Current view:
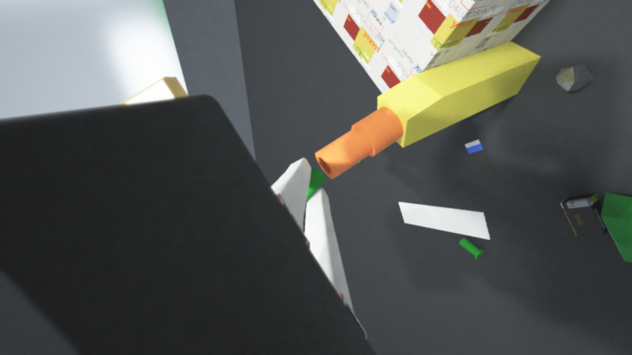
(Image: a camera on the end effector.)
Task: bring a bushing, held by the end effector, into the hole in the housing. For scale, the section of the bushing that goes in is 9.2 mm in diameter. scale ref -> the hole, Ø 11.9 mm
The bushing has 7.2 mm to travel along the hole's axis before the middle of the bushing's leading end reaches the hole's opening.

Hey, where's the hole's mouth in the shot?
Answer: (324, 165)
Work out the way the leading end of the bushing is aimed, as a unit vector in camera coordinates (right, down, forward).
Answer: [0.58, -0.75, 0.32]
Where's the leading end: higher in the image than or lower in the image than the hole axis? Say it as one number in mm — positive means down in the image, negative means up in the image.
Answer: 2
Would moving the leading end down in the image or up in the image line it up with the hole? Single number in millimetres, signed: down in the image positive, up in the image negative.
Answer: -2
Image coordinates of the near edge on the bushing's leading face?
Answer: (320, 171)
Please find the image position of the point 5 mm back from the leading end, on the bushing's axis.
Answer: (313, 180)
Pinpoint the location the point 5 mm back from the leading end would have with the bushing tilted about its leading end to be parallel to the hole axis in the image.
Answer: (311, 178)
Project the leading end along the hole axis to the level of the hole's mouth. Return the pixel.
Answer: (329, 166)
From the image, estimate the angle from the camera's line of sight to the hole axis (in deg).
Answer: 75
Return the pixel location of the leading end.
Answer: (318, 173)
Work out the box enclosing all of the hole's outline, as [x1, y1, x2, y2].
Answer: [318, 157, 330, 174]
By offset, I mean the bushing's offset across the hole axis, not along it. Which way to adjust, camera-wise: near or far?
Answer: Far.
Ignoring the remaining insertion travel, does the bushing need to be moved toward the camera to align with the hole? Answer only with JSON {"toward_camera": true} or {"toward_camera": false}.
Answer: {"toward_camera": false}
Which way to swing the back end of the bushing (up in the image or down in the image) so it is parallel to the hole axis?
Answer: Up
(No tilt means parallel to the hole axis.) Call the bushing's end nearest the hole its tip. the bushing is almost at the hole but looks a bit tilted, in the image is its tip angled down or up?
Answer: its tip is angled up.
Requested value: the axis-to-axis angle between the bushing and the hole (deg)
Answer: 20
